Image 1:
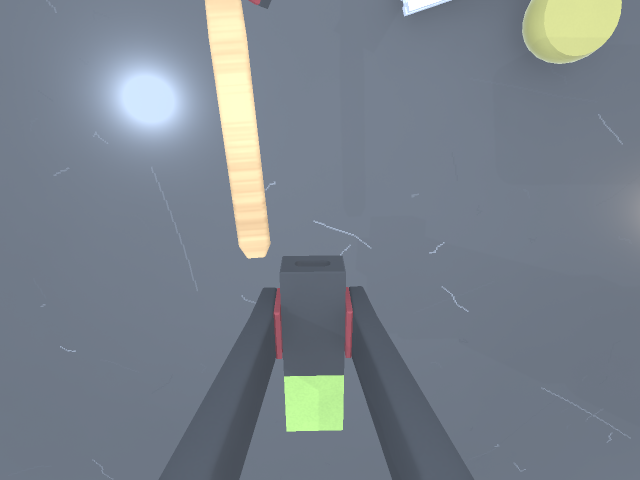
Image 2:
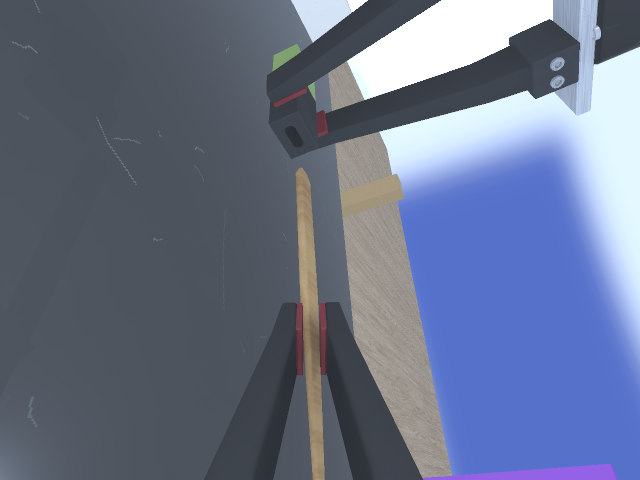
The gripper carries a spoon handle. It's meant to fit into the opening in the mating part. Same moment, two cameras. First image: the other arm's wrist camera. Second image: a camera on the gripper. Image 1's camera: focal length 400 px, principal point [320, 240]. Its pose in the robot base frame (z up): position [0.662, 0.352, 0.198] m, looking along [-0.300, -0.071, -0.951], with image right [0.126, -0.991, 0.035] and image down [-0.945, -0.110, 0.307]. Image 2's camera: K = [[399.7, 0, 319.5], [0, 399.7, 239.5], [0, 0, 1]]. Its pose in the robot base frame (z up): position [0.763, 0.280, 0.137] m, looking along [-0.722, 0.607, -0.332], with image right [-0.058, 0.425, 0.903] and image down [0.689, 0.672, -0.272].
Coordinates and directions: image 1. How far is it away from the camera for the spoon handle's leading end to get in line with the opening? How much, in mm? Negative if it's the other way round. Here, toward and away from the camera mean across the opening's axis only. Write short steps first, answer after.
Image 1: leading end at [256, 256], opening at [312, 263]
Image 2: leading end at [302, 172], opening at [294, 136]
Let g be the gap along the axis, d the offset away from image 1's camera, and s the offset to the right in image 1
s ≈ -17.0 mm
In image 1 it looks 2.3 mm out along the axis: 0.91 g + 0.4 d + 0.03 s = 2.3
In image 2 it looks 3.6 mm across the axis (right is positive): -0.85 d - 0.53 s = 3.6
Solving: g = 0.3 mm, d = 6.4 mm
Answer: -6.4

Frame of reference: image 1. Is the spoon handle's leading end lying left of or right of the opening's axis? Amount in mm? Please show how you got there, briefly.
Leading end at [256, 256], opening at [312, 263]
Gap along the axis ≈ 0.3 mm
Pushed straight in, it lands at [256, 257]
Its miss has a component of 56.0 px left
Scale that way ≈ 3.3 px/mm
Offset = 56.0 / 3.3 = 17.0 mm
Answer: 17.0 mm left

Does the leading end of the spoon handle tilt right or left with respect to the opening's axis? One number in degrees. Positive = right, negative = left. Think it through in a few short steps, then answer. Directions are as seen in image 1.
Leading end at [256, 256]
50 mm back along its center line: [233, 83]
If it were straight, that would be at [244, 83]
The difference has a component of 11.2 px left
At about 3.81 px/mm, that's 11.2 / 3.81 = 2.9 mm
Its back end leans asin(2.9 / 50) = 3° that way, so its leading end points right
Answer: 3

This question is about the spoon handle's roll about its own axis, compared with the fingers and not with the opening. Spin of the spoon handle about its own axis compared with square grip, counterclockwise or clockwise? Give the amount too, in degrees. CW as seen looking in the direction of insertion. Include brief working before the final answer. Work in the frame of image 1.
Across its leading end, its midline runs from [247, 257] to [265, 255]
Square in the fingers, that would run from [248, 255] to [264, 257]
So it's rolled about 26° counterclockwise
Answer: 26 degrees counterclockwise

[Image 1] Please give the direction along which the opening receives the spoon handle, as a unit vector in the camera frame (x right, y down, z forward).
[0.01, 0.94, 0.35]

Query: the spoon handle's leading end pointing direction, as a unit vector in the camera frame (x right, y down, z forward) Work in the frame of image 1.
[0.06, 0.94, 0.35]

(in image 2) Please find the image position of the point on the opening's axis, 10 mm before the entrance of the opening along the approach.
[294, 152]

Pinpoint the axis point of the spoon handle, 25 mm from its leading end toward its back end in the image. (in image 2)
[304, 215]

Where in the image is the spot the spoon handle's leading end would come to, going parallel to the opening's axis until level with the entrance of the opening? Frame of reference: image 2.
[302, 171]

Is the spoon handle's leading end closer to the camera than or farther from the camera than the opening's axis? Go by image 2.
Farther

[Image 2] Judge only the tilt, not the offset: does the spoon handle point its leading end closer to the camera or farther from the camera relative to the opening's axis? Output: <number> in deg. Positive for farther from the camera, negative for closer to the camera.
-3
